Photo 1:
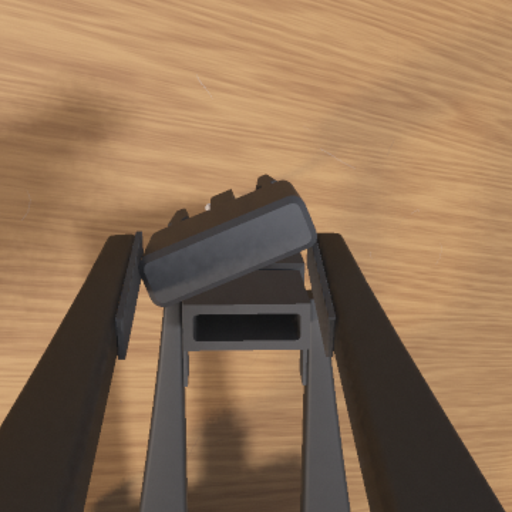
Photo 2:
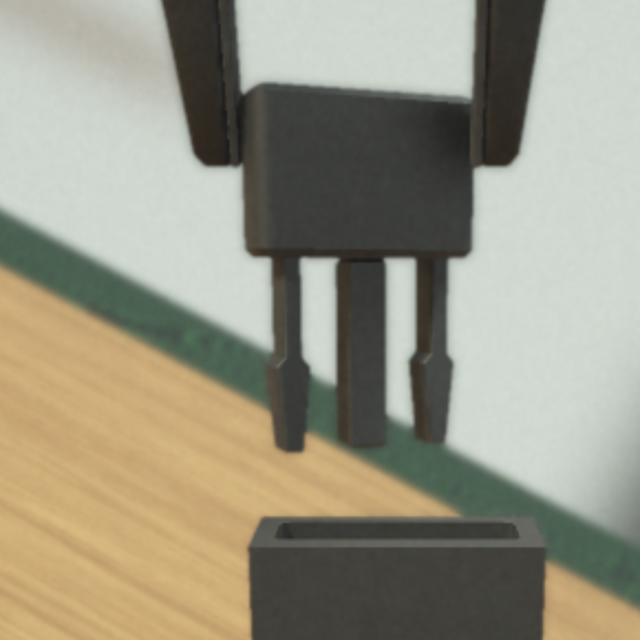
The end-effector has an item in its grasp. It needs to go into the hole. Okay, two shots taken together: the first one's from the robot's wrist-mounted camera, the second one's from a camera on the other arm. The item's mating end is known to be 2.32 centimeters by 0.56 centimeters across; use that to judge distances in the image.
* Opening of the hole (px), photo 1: [247, 327]
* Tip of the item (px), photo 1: [226, 204]
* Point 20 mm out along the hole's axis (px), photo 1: [250, 369]
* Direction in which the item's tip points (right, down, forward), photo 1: [-0.03, -0.09, 1.00]
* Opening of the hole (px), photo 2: [397, 531]
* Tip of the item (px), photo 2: [361, 445]
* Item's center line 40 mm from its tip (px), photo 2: [360, 101]
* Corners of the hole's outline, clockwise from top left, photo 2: [280, 522], [514, 522], [521, 540], [273, 540]
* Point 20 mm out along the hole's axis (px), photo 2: [397, 325]
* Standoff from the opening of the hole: 2.8 mm
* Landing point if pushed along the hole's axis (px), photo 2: [361, 467]
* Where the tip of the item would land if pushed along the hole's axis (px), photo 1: [226, 201]
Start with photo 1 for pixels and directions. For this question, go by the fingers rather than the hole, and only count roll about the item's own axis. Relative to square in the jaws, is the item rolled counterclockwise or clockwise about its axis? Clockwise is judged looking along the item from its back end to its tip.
Counterclockwise
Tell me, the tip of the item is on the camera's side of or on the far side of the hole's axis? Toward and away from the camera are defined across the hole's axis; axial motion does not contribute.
Camera's side
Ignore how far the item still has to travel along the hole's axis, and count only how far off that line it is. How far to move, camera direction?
28.3 mm away from the camera.
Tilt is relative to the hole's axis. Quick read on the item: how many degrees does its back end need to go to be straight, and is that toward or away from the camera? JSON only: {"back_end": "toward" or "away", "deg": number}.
{"back_end": "away", "deg": 2}
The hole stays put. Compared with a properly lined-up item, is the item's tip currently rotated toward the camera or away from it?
The tip is rotated 2° away from the camera.
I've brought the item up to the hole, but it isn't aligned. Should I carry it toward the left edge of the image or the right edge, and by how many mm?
The right edge, 2.9 mm
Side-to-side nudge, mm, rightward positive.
2.9 mm
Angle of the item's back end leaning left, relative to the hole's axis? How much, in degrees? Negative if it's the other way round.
0
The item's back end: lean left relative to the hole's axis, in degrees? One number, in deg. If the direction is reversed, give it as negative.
0
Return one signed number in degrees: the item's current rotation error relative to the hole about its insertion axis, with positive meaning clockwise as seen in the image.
-22
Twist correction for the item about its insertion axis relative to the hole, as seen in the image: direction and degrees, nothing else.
clockwise 22°
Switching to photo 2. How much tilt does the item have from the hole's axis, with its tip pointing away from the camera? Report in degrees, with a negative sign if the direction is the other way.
-2
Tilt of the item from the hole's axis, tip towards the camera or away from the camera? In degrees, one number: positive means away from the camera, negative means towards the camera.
-2
